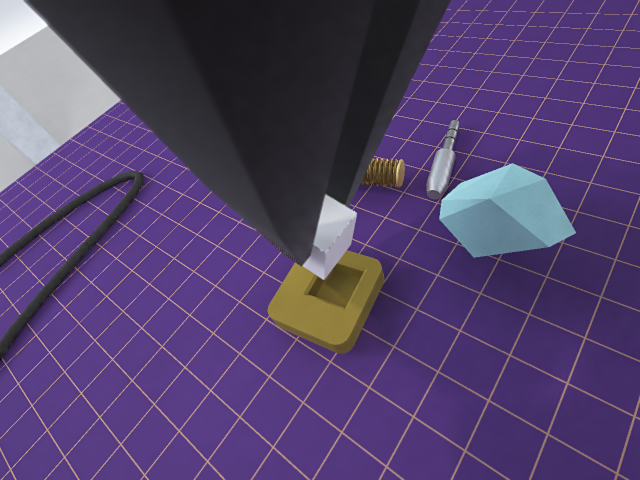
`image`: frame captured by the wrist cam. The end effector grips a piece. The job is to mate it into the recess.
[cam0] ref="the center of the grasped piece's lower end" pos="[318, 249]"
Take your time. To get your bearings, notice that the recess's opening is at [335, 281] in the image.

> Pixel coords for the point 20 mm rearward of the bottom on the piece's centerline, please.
[318, 226]
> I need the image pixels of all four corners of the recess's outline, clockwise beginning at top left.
[326, 258], [363, 270], [344, 306], [306, 292]
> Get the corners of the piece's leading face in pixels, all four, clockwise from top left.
[313, 220], [351, 244], [324, 280], [285, 254]
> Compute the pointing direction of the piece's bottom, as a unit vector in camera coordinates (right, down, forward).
[-0.01, 0.44, 0.90]
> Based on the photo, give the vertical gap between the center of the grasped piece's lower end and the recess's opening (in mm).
30.1 mm
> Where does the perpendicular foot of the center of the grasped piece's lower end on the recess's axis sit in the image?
[319, 245]
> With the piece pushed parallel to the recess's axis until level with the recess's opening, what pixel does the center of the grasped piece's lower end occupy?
[334, 284]
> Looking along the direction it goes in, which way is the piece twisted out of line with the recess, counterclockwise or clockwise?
It's twisted 8° clockwise out of line.
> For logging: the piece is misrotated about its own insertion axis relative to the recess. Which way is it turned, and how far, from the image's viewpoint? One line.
clockwise 8 degrees
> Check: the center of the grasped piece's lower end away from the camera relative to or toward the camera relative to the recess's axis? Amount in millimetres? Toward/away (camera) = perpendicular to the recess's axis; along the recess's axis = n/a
toward, 1.6 mm
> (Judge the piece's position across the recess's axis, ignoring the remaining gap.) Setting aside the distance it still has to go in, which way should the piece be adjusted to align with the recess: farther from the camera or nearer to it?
Farther
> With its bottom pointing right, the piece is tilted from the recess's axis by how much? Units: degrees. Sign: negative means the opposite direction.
-11
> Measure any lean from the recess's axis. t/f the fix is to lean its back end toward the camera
false
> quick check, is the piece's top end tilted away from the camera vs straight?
no
